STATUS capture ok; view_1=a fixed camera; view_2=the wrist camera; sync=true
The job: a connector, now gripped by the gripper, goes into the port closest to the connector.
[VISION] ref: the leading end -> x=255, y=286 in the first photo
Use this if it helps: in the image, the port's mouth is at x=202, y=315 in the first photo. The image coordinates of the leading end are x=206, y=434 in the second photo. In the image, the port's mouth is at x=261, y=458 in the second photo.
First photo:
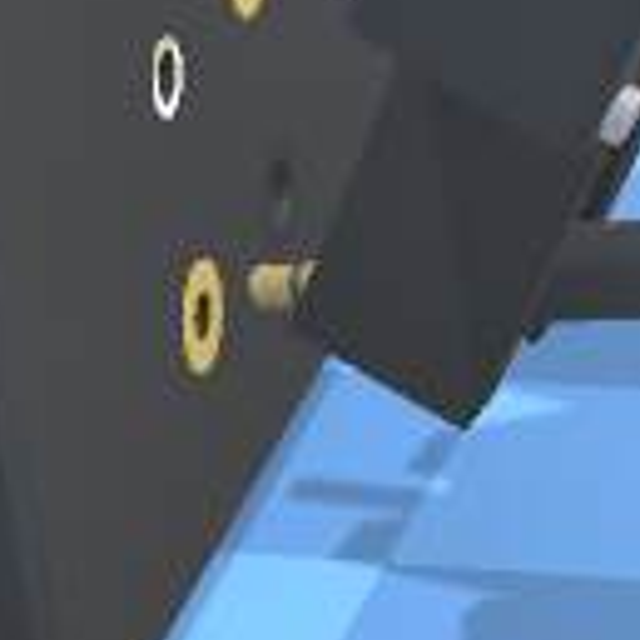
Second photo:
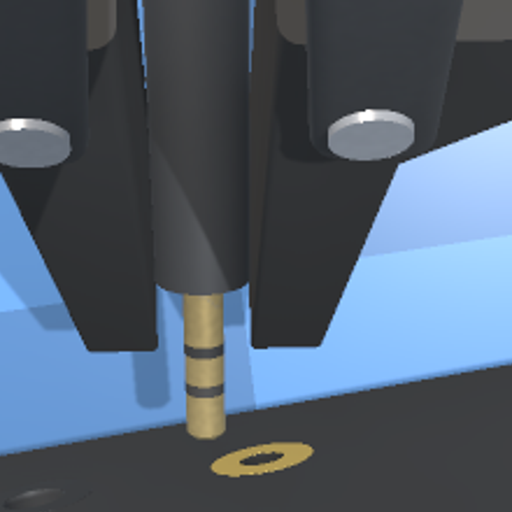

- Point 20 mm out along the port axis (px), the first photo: x=436, y=325
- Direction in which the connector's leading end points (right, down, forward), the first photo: [-0.96, 0.04, 0.29]
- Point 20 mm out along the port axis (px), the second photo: x=224, y=230
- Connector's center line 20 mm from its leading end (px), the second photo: x=200, y=205
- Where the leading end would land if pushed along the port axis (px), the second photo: x=212, y=468
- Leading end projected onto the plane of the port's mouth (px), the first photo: x=219, y=285
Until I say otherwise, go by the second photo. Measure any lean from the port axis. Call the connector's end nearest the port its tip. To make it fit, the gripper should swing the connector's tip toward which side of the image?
Right
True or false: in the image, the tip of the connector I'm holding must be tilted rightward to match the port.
True
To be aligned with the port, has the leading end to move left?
No
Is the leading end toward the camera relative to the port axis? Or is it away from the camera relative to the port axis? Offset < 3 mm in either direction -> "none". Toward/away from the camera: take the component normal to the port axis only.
none
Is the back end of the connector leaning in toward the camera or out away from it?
toward
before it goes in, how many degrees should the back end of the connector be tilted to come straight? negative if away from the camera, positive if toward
-11°
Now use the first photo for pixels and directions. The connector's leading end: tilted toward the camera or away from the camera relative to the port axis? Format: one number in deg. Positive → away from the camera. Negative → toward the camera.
13
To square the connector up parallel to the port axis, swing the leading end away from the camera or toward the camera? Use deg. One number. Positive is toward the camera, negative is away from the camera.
13
